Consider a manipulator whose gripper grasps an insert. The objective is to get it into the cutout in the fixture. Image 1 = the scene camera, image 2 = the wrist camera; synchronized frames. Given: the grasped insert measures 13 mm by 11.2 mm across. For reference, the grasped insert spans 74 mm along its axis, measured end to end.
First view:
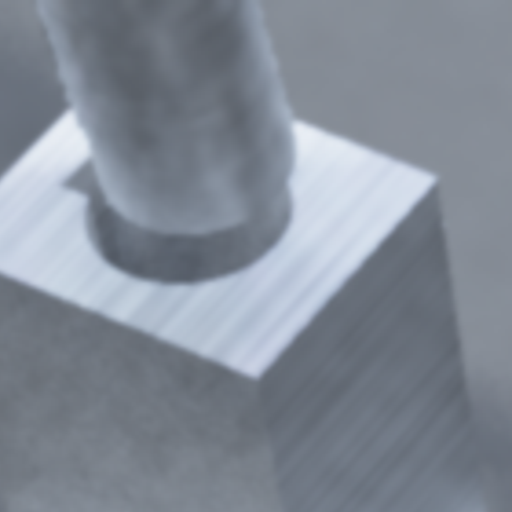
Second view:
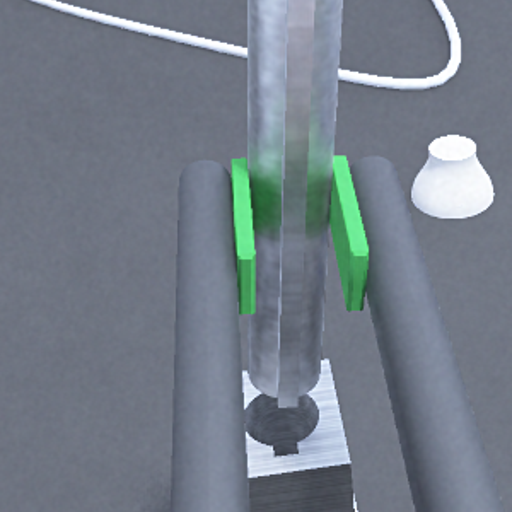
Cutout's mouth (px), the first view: (189, 211)
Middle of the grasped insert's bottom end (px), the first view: (198, 157)
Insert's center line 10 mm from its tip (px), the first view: (159, 36)
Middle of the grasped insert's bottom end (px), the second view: (284, 371)
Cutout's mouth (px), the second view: (281, 416)
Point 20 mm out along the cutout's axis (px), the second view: (267, 321)
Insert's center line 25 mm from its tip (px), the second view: (287, 242)
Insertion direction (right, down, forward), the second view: [0.11, 0.80, 0.59]
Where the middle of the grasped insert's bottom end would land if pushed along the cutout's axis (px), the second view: (288, 401)
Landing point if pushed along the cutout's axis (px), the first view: (215, 243)
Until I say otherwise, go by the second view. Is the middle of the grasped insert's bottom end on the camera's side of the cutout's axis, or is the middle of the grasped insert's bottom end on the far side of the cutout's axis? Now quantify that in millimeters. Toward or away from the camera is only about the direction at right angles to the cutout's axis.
3 mm to the far side
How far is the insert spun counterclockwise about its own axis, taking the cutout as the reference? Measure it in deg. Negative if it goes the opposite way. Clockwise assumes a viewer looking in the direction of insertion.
-2.0
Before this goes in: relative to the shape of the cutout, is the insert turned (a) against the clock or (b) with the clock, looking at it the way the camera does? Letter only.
b
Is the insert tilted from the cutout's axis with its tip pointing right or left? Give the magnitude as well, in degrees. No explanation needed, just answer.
6.7 degrees left
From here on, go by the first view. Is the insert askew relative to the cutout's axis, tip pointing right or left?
Right
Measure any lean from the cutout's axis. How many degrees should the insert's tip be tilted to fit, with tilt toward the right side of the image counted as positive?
-4.7°
